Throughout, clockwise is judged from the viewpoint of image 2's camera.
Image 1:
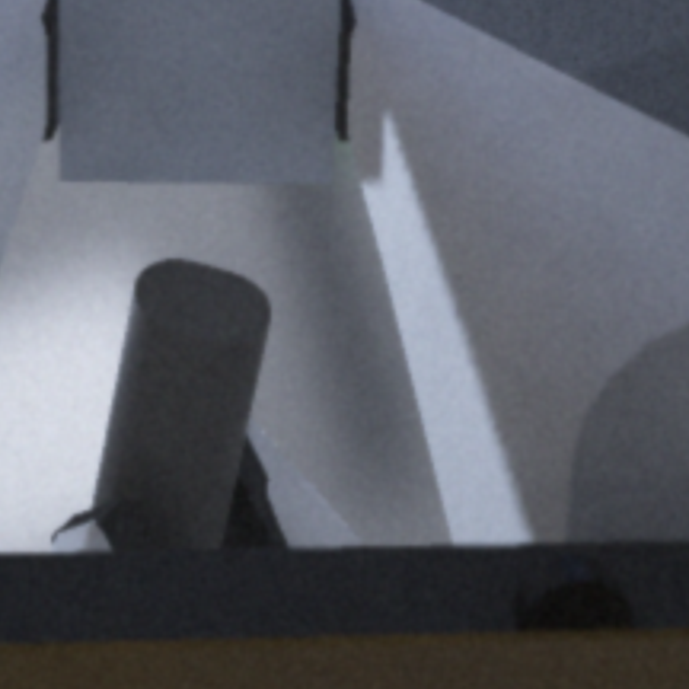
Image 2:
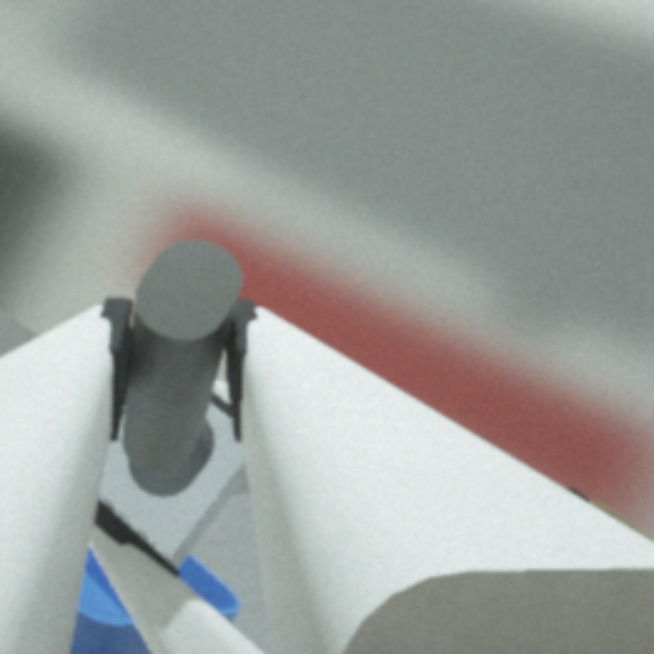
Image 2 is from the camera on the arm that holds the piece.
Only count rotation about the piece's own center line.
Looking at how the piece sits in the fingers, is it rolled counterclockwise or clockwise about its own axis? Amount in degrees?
Clockwise, 27.4°
